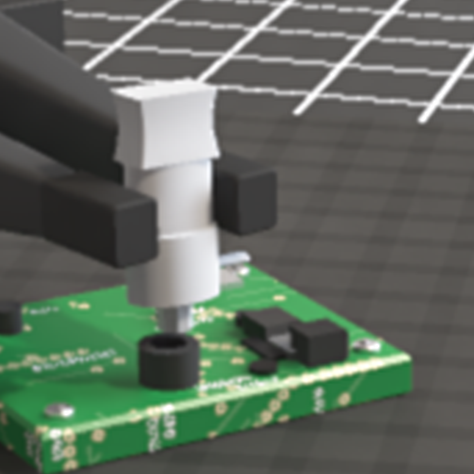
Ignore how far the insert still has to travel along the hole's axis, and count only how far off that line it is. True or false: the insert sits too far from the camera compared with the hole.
True
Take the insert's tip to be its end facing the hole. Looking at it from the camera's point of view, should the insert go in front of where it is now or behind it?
front
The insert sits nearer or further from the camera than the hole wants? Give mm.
Further, 2 mm.
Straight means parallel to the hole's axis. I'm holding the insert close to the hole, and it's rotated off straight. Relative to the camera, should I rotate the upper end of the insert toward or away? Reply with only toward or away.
toward
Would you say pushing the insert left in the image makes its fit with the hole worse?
No
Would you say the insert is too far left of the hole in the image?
No
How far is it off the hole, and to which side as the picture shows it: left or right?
1 mm to the right
